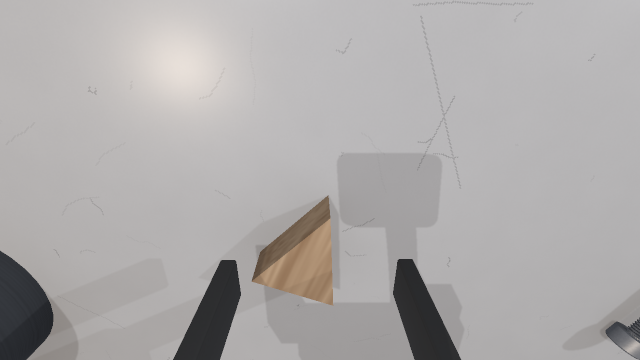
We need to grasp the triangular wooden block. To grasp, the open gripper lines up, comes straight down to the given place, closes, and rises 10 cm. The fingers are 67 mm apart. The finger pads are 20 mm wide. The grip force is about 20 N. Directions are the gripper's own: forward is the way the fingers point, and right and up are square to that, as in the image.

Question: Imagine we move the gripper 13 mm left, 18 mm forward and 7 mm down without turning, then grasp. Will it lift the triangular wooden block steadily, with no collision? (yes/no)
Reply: yes
